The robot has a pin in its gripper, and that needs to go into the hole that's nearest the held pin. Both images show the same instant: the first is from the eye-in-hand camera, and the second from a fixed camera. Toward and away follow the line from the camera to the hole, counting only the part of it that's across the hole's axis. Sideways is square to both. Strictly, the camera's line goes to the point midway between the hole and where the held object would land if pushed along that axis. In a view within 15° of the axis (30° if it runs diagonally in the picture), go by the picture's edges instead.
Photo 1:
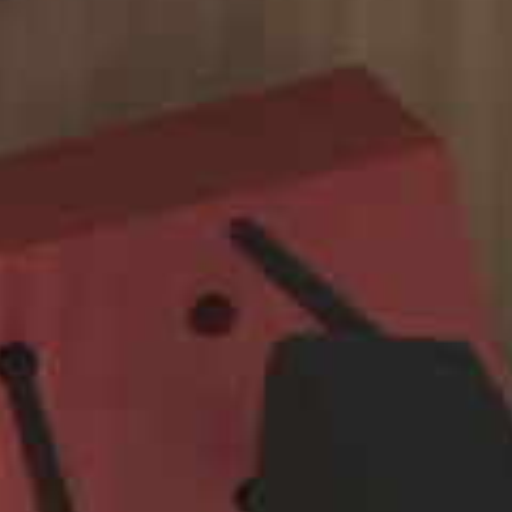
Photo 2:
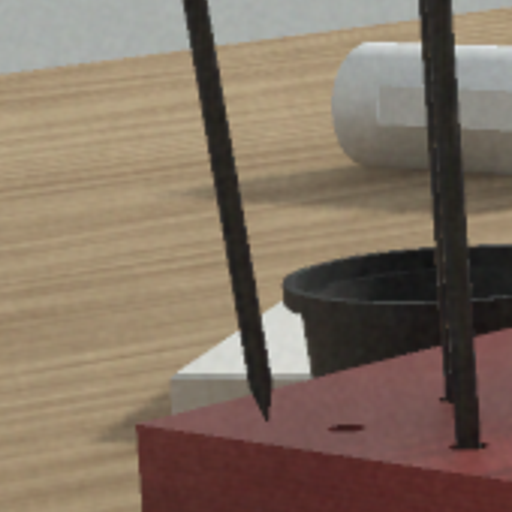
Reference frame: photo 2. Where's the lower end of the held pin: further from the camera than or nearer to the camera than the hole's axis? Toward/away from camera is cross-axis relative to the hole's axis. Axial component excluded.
Nearer
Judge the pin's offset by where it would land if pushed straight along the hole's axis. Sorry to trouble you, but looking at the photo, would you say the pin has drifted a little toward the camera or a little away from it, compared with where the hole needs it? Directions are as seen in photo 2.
toward
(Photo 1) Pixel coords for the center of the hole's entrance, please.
[212, 315]
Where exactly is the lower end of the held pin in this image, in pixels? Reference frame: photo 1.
[230, 221]
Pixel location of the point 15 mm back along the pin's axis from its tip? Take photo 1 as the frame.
[299, 282]
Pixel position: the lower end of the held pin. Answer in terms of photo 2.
[266, 420]
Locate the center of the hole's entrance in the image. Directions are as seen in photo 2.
[346, 428]
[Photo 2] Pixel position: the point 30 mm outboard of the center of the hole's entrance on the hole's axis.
[321, 60]
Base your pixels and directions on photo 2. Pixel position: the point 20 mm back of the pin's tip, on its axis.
[225, 176]
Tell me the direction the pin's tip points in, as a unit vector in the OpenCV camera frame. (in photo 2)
[0.17, 0.98, 0.05]
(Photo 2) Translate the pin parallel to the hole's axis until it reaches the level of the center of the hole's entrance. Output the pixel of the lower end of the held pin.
[268, 440]
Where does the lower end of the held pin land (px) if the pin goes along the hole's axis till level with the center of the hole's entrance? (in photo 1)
[225, 213]
